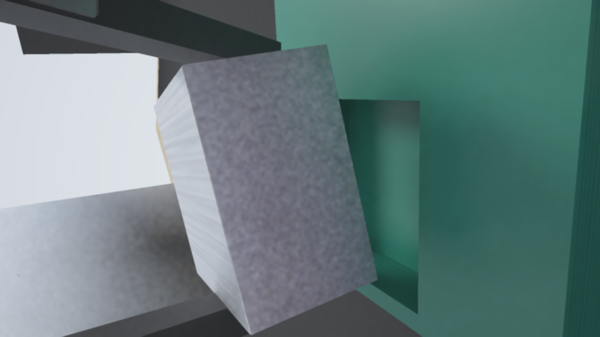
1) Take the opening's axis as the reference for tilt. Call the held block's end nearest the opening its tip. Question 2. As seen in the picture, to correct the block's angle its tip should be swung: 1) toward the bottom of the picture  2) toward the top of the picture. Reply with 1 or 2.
1
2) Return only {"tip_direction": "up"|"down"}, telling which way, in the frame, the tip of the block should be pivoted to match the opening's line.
{"tip_direction": "down"}
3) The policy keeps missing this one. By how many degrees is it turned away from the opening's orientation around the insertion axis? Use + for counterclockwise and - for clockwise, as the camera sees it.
10°
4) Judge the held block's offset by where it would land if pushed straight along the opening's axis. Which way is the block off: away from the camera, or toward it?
toward
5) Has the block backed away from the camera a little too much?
No
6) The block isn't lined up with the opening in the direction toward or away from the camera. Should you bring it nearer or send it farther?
Farther
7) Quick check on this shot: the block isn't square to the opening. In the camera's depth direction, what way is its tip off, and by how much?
Toward the camera, 3°
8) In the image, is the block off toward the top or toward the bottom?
Top
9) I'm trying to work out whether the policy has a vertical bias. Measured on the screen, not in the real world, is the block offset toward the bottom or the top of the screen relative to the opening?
Top
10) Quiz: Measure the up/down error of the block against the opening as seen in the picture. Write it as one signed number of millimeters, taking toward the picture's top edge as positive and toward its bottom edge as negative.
+10 mm
